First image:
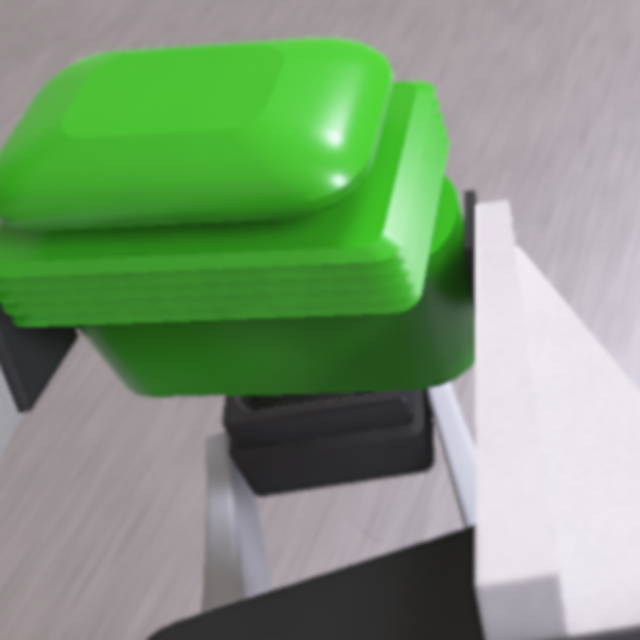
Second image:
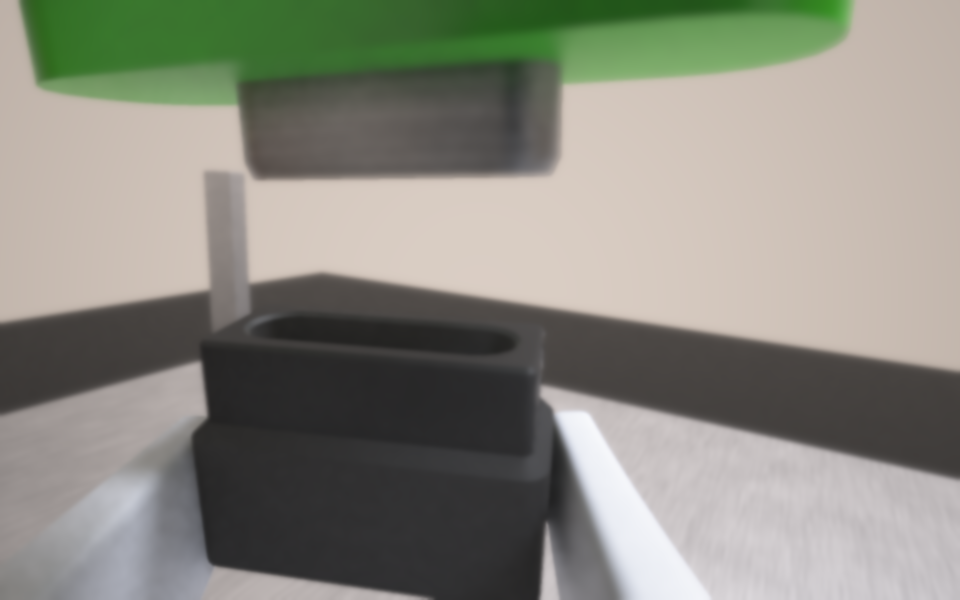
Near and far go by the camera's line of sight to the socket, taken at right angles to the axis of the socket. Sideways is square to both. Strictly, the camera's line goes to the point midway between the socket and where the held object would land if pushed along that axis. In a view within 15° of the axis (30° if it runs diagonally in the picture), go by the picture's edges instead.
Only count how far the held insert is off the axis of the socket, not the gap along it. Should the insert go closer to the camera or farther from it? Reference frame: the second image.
Farther
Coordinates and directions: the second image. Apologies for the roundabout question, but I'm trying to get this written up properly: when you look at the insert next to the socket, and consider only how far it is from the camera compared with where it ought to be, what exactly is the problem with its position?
It's too close to the camera
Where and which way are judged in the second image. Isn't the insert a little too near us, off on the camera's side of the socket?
Yes
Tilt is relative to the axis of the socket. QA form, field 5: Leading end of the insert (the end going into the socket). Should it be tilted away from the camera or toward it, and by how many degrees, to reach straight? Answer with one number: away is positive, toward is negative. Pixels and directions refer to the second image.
3.2°
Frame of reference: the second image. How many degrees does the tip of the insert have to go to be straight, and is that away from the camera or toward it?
3.2°, away from the camera
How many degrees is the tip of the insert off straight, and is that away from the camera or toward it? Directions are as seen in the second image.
3.2°, toward the camera
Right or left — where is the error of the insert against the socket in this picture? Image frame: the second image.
Right
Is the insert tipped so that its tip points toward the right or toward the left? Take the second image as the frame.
Its tip points toward the right.
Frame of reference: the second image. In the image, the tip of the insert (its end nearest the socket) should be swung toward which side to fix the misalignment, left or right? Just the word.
left
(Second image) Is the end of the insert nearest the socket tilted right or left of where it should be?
right
